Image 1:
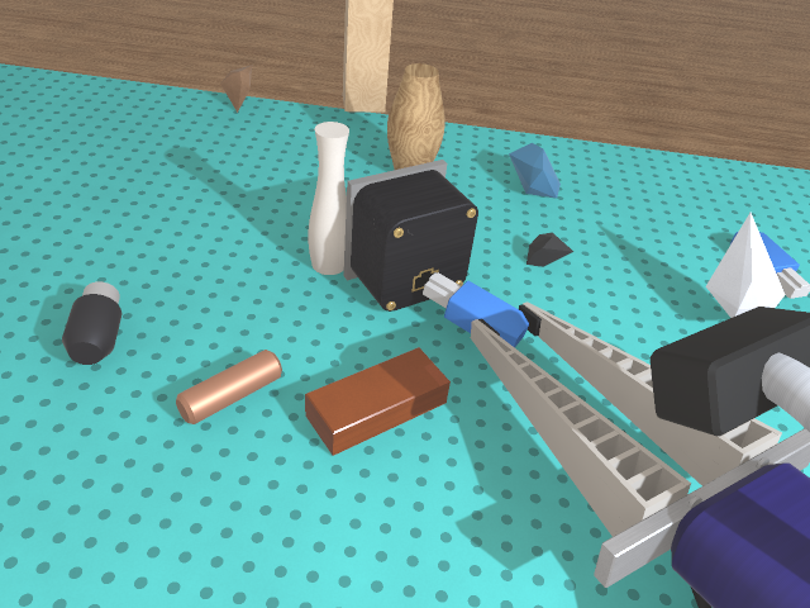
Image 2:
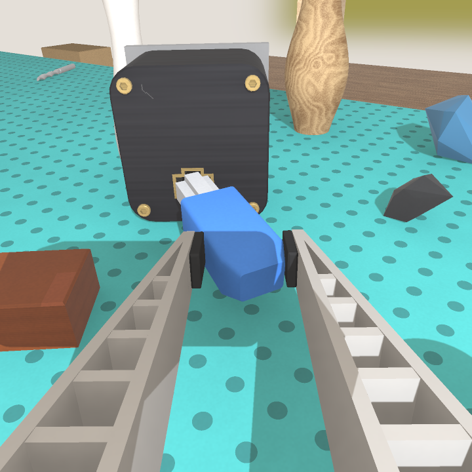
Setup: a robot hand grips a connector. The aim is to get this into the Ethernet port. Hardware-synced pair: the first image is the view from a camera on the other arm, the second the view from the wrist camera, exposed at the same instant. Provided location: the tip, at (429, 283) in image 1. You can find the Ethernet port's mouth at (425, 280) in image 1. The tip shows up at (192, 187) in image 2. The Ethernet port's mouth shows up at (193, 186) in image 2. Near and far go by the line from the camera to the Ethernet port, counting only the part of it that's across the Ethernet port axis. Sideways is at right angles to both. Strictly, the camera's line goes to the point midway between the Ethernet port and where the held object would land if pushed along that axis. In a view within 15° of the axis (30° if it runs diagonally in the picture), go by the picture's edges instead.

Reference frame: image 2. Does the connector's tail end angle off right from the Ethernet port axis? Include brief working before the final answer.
Tip at (192, 187)
50 mm back along its center line: (260, 278)
If it were straight, that would be at (171, 275)
The difference has a component of 88.8 px right
At about 3.99 px/mm, that's 88.8 / 3.99 = 22.3 mm
Its tail end leans asin(22.3 / 50) = 26° that way, so its tip points left
=> Yes
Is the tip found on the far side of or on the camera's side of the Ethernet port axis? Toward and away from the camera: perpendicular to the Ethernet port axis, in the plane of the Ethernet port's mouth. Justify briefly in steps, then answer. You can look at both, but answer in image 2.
Image 2: tip at (192, 187), Ethernet port at (193, 186)
Image 1: tip at (429, 283), Ethernet port at (425, 280)
Let g be the gap along the axis, d the offset away from image 2's camera, and s the offset to the right in image 2
s ≈ -0.5 mm
In image 2 it looks 0.4 mm out along the axis: 0.44 g + 0.9 d = 0.4
In image 1 it looks 2.3 mm out along the axis: 0.78 g + 0.38 d + 0.49 s = 2.3
Solving: g = 4.0 mm, d = -1.5 mm
=> Camera's side
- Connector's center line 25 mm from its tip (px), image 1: (473, 308)
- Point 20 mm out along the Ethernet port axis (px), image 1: (447, 305)
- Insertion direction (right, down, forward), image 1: [-0.50, -0.60, 0.63]
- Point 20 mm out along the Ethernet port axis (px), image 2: (187, 213)
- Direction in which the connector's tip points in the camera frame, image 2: [-0.43, -0.56, 0.71]
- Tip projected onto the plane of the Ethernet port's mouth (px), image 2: (193, 182)
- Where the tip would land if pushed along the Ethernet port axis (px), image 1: (425, 278)
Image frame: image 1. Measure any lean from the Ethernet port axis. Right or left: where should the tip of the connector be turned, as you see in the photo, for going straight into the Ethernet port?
right
